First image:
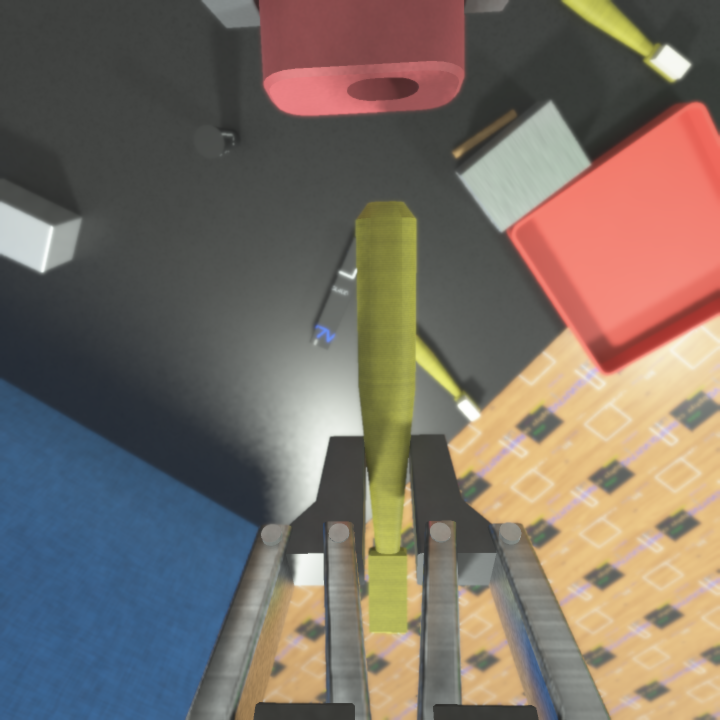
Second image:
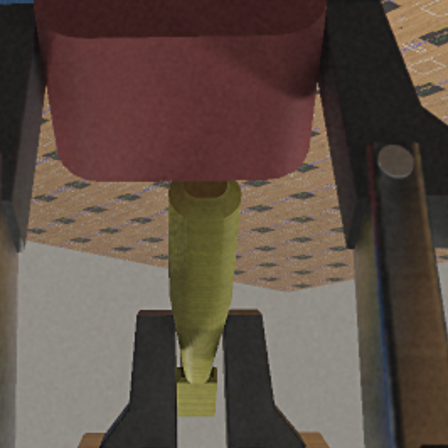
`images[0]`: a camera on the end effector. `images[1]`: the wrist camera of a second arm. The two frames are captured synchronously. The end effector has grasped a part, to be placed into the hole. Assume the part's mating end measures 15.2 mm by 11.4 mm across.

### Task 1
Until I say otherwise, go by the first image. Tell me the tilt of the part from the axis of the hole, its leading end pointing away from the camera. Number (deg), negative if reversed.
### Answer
-3
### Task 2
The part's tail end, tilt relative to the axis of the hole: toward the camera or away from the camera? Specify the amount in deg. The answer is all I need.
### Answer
away, 3°
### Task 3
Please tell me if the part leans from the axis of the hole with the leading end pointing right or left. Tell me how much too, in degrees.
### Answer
right, 1°
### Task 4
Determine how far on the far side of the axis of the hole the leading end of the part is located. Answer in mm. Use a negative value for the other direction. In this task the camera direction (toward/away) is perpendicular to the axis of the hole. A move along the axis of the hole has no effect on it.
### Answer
7.0
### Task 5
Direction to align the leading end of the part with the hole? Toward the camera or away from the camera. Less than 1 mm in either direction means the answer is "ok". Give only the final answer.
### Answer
toward
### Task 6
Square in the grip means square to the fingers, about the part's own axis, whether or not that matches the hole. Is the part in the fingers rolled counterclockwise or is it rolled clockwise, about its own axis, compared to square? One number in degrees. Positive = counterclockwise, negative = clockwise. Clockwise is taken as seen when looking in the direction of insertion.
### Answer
0
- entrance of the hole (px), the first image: (382, 89)
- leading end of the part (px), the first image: (385, 203)
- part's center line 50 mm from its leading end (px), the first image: (386, 398)
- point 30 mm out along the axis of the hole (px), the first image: (386, 224)
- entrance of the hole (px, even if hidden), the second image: (206, 136)
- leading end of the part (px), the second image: (205, 182)
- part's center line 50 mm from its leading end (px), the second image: (200, 298)
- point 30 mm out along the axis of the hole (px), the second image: (206, 230)
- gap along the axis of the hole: 23.9 mm
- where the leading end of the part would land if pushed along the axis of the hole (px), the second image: (205, 106)
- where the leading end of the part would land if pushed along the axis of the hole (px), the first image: (383, 101)
